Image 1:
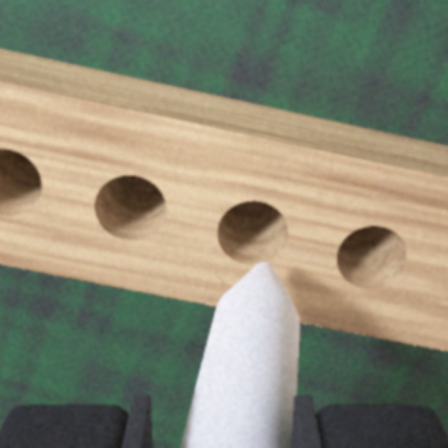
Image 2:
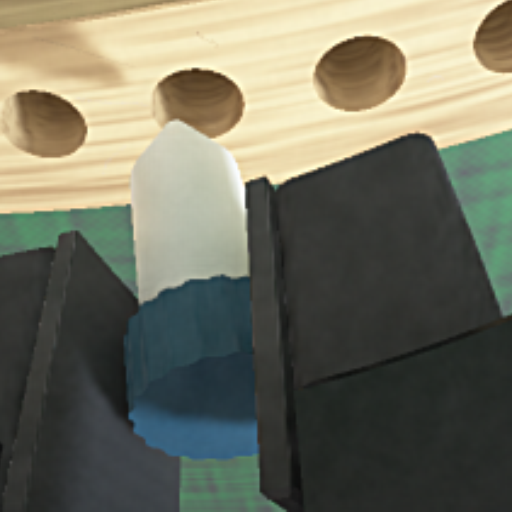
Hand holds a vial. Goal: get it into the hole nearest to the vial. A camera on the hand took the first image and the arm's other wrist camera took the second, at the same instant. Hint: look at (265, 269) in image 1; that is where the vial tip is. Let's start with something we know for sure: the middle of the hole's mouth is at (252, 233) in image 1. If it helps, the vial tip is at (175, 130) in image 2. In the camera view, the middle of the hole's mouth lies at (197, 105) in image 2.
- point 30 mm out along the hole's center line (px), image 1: (266, 357)
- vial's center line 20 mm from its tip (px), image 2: (192, 222)

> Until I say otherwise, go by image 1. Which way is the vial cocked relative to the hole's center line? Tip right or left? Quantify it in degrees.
11 degrees right

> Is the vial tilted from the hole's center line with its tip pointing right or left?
right

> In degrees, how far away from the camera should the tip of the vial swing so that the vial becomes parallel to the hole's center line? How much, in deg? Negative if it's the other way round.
3
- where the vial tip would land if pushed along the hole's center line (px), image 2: (177, 96)
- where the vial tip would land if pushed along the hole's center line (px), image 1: (261, 245)
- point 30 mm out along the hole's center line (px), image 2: (192, 268)

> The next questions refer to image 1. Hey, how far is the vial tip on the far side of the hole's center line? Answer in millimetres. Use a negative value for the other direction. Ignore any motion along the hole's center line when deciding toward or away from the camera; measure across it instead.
2.8
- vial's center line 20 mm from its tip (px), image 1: (250, 366)
